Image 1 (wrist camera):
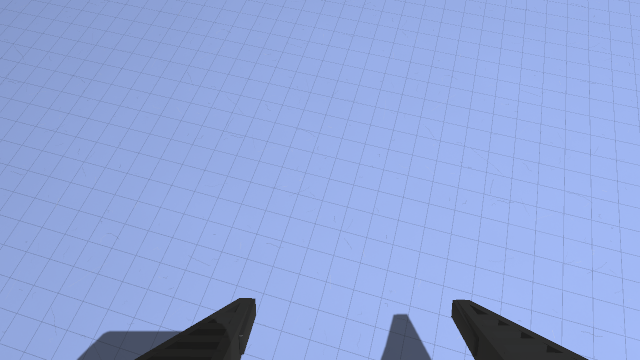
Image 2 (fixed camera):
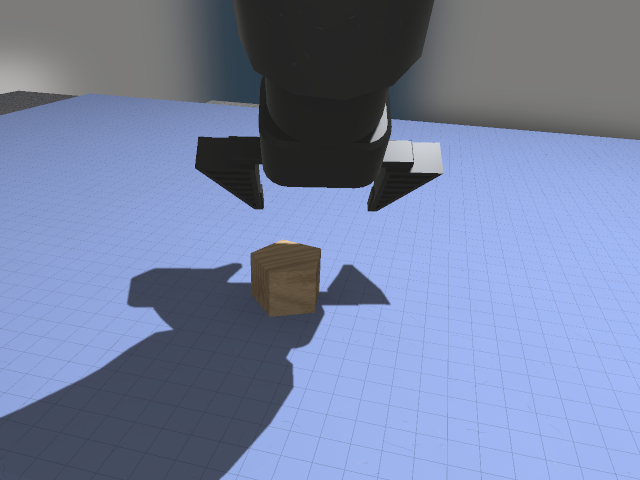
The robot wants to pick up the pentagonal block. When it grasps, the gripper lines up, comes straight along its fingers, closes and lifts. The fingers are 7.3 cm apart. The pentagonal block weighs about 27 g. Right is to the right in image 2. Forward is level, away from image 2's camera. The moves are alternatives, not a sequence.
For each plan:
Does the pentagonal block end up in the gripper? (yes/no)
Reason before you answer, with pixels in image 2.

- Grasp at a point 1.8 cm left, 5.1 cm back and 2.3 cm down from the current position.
Open fingertips: (227, 269) and (343, 270)
Their height above the table: 2.6 cm
Way in: clear.
The fingers overlap it by 1.0 cm from their tips.
Width at the pads: 3.7 cm
Once gripped, the pads press on it about 20° from head-on.
Weight: about 27 g
Center of mass: (287, 277)
The pads can hold that.
Answer: yes

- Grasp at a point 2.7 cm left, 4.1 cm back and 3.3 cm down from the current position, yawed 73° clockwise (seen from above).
Open fingertips: (260, 250) and (287, 304)
Their height above the table: 1.6 cm
Way in: clear.
The fingers overlap it by 2.0 cm from their tips.
Width at the pads: 3.7 cm
Once gripped, the pads press on it about 20° from head-on.
Weight: about 27 g
Center of mass: (287, 277)
The pads can hold that.
Answer: yes

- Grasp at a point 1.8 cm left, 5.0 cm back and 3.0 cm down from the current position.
Open fingertips: (228, 278) and (342, 279)
Their height above the table: 1.9 cm
Way in: clear.
The fingers overlap it by 1.9 cm from their tips.
Width at the pads: 3.8 cm
Once gripped, the pads press on it about 20° from head-on.
Weight: about 27 g
Center of mass: (287, 277)
The pads can hold that.
Answer: yes
